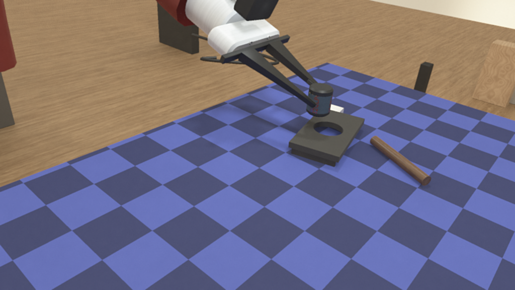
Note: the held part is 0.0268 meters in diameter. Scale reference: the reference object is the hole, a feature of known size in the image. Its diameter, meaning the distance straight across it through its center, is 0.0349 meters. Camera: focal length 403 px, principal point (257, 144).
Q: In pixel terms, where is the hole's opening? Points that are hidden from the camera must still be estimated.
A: (328, 128)
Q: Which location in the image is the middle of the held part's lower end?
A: (317, 112)
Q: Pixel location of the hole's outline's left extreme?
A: (313, 126)
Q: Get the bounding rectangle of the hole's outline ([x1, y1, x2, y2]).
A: [313, 121, 343, 135]
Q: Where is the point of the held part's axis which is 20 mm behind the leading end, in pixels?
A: (320, 96)
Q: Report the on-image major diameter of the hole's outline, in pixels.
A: 30
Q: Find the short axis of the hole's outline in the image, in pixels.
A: 14
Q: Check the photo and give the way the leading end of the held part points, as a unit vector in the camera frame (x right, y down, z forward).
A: [-0.06, 0.86, 0.50]
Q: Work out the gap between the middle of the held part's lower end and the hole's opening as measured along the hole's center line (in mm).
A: 18.7
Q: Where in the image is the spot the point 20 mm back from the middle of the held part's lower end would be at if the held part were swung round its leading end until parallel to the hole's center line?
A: (320, 96)
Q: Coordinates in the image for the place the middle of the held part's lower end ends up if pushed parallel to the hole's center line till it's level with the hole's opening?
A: (315, 127)
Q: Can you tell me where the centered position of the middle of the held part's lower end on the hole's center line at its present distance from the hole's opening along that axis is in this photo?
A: (330, 113)
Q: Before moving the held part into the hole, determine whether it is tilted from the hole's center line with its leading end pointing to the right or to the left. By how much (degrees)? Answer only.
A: 0 degrees
